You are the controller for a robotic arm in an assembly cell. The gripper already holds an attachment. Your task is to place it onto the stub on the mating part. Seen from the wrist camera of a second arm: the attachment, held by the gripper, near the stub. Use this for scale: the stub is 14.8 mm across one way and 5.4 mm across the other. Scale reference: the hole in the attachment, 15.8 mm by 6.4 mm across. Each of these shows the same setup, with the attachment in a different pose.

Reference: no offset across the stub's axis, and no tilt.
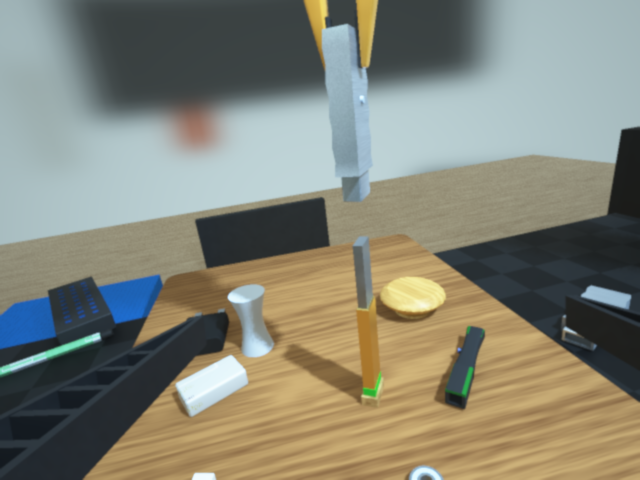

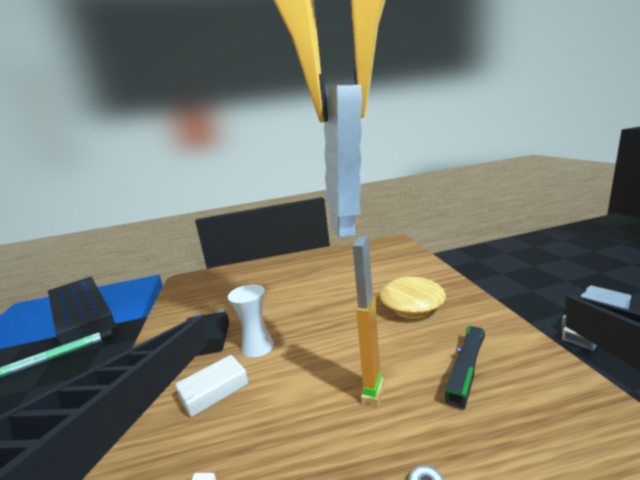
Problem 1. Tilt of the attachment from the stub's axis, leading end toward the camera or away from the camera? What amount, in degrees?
away, 2°
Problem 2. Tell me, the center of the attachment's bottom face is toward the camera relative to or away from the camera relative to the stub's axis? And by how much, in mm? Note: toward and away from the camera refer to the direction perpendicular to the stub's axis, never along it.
away, 12 mm
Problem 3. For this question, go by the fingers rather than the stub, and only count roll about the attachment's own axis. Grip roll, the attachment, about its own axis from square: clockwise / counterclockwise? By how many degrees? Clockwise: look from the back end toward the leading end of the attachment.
counterclockwise, 26°
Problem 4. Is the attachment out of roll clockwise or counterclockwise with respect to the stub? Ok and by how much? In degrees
counterclockwise, 34°
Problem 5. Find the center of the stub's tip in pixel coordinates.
(360, 241)
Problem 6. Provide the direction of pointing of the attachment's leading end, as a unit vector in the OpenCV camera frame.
[0.03, 0.93, 0.38]

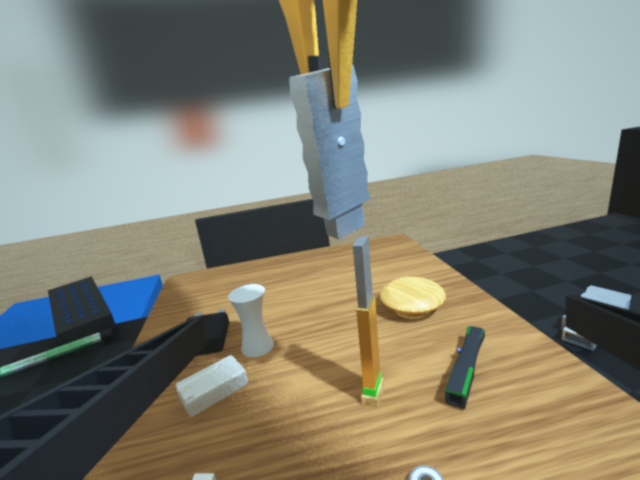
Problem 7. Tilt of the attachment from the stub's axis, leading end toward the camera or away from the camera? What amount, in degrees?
away, 8°
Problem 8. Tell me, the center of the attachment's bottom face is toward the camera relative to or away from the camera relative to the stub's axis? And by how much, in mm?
toward, 6 mm
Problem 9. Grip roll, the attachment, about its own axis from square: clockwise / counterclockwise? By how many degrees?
0°
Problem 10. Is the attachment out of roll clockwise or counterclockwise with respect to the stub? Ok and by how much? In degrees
clockwise, 32°
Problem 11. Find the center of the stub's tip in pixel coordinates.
(360, 241)
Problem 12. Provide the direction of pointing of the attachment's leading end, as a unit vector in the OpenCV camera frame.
[0.17, 0.87, 0.46]

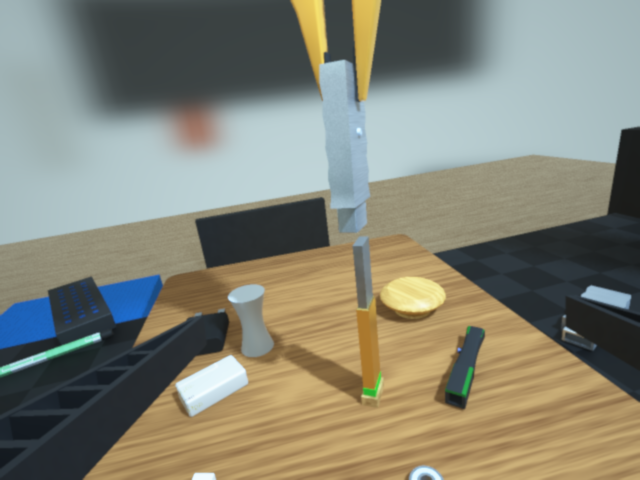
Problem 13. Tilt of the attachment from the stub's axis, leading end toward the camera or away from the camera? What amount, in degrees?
toward, 4°
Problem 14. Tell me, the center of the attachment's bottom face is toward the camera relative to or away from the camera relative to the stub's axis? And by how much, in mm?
toward, 8 mm
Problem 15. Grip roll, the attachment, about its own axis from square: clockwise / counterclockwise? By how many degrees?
0°
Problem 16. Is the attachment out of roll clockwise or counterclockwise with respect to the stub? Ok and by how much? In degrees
clockwise, 1°
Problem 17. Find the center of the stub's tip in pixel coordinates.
(360, 241)
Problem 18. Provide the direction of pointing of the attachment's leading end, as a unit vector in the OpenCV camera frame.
[0.10, 0.96, 0.28]

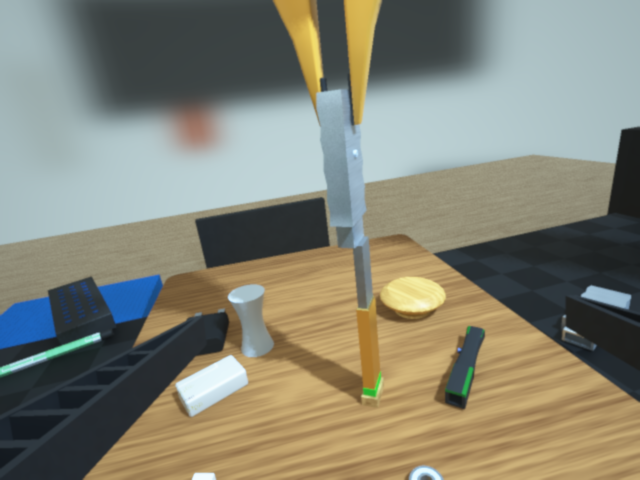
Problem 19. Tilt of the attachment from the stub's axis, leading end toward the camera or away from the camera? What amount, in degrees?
0°
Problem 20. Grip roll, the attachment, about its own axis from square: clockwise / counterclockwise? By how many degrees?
0°
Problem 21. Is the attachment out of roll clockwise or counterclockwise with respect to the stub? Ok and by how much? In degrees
0°
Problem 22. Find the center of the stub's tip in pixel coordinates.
(360, 241)
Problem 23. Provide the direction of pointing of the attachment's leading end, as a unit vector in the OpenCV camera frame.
[0.11, 0.93, 0.34]

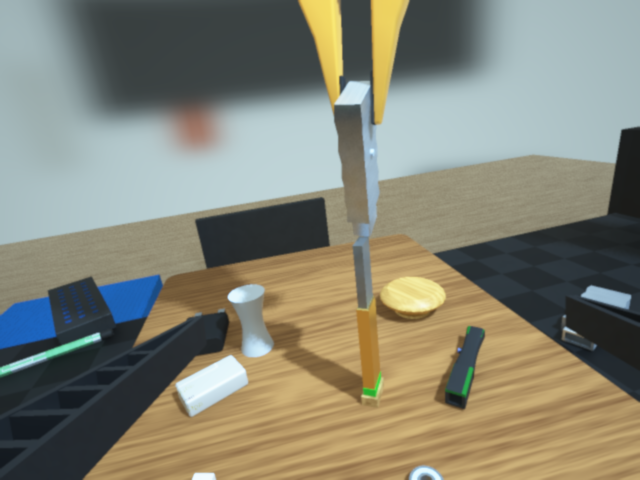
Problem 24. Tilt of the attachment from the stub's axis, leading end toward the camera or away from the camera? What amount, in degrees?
away, 22°
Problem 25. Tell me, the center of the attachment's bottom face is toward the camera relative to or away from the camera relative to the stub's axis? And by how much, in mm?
away, 15 mm
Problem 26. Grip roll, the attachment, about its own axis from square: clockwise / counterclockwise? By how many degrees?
clockwise, 1°
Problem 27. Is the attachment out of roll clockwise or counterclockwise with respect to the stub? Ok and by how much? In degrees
0°
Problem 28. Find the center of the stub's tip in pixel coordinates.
(360, 241)
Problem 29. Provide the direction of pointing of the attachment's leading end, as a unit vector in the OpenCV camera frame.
[0.15, 0.74, 0.66]

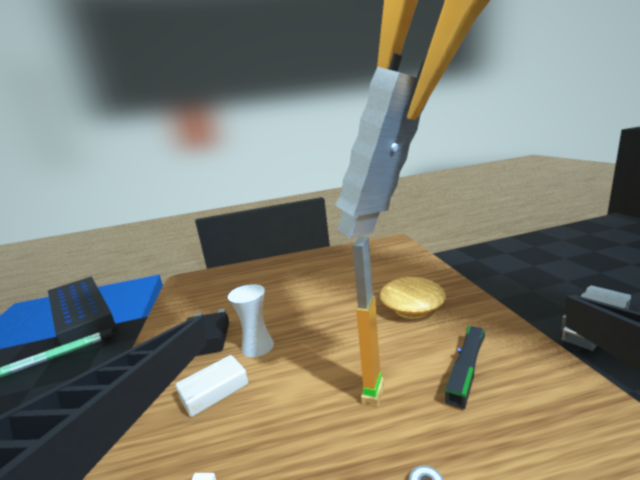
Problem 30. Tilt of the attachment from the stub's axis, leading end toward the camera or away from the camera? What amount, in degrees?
away, 6°
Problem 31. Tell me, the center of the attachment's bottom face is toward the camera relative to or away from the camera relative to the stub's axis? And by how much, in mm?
toward, 7 mm
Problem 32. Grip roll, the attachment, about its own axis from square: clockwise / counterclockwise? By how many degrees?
clockwise, 7°
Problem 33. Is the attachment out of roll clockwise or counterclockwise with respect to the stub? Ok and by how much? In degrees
clockwise, 26°
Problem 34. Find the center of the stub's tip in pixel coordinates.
(360, 241)
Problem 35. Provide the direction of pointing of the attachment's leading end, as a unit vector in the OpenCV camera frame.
[-0.24, 0.86, 0.44]

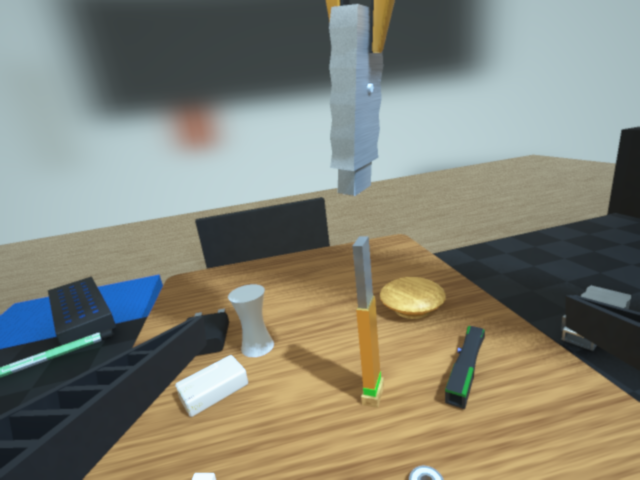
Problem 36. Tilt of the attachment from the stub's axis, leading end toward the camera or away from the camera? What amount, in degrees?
away, 6°
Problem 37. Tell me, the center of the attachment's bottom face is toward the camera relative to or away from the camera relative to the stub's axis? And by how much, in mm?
toward, 6 mm
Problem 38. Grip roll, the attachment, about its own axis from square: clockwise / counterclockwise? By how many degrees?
0°
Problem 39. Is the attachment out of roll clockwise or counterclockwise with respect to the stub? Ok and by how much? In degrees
clockwise, 11°
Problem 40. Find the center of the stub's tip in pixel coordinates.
(360, 241)
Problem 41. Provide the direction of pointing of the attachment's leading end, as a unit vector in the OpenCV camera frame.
[0.02, 0.90, 0.44]
